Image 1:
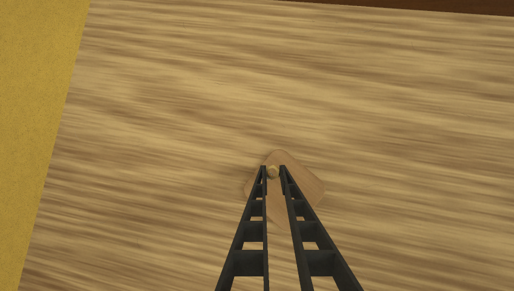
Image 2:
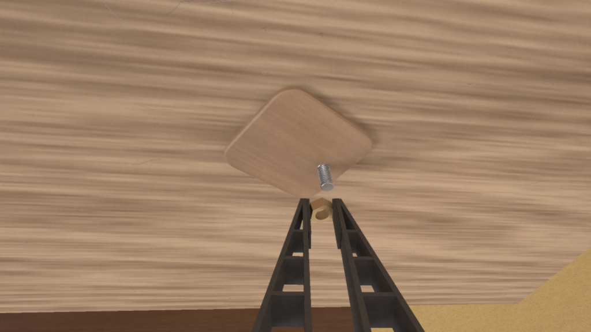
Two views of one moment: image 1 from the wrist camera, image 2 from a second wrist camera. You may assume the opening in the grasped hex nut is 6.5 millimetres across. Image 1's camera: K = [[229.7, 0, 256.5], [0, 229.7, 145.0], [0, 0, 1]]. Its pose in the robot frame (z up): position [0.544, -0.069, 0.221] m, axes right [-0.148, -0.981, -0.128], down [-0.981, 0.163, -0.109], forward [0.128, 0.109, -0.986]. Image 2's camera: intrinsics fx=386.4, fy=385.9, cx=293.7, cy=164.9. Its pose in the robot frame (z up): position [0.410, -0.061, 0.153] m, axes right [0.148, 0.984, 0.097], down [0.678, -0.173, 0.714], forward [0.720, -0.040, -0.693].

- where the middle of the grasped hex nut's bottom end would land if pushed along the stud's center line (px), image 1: (274, 171)
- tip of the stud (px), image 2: (327, 187)
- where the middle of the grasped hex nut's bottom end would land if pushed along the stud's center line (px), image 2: (317, 193)
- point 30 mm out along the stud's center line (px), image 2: (339, 245)
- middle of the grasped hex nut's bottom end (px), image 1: (273, 171)
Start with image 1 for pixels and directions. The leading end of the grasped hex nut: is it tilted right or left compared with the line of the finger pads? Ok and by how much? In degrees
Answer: Hard to tell from this view: somewhere between 3 degrees right and 37 degrees right. I'd look again from closer, or from another side.
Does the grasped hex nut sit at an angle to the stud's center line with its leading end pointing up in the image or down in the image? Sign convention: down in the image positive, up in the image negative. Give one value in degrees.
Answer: -7
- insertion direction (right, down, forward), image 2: [-0.10, -0.71, 0.69]
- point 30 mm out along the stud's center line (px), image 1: (264, 177)
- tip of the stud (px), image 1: (268, 176)
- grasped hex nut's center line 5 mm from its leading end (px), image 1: (272, 172)
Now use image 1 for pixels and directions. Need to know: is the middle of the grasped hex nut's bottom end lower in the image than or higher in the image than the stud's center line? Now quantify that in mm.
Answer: higher, 3.4 mm
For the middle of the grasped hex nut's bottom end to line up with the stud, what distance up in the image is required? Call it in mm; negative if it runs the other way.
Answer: -3.4
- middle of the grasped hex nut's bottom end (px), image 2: (319, 206)
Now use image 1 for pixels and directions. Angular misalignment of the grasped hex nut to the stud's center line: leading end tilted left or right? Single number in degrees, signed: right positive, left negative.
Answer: 7
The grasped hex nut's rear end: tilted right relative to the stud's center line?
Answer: no
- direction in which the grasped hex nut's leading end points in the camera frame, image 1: [0.25, -0.01, 0.97]
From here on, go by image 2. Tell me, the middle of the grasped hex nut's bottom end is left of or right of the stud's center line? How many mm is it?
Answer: left, 5.0 mm
